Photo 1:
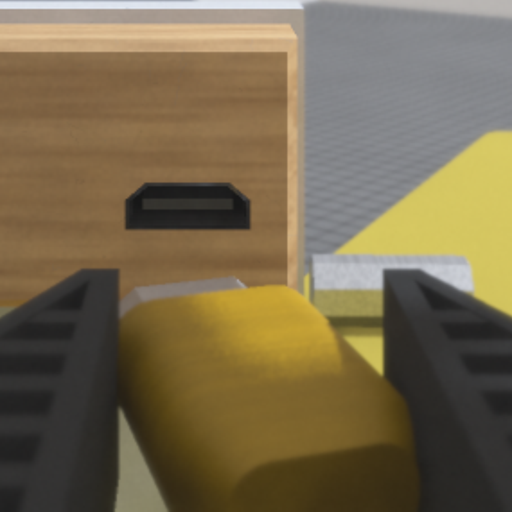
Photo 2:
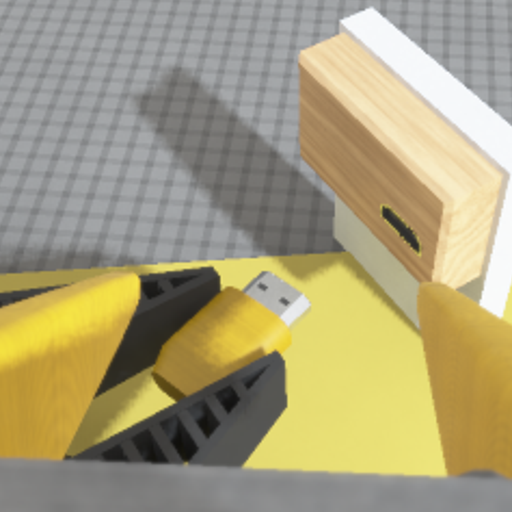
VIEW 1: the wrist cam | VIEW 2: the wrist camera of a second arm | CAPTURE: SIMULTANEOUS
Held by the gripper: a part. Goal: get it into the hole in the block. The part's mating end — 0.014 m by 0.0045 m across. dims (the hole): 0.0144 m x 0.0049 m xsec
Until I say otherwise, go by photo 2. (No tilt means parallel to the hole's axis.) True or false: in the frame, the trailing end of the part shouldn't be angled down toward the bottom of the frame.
True

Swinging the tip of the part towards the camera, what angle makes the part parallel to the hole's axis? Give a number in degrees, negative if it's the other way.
+9

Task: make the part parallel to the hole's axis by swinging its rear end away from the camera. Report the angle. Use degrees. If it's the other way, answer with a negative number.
+9

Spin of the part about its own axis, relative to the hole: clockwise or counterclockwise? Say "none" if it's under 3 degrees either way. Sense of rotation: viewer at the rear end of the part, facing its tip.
none
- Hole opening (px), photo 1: (187, 206)
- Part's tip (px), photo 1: (183, 304)
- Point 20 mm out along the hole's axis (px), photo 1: (185, 263)
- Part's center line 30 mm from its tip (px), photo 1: (301, 470)
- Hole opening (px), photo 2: (400, 227)
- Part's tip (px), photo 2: (286, 288)
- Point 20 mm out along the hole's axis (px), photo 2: (328, 265)
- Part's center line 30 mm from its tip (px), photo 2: (191, 380)
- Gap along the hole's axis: 31.1 mm
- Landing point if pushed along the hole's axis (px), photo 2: (400, 227)
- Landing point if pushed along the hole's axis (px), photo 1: (187, 206)

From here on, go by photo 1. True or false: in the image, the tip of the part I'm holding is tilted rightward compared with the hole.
False
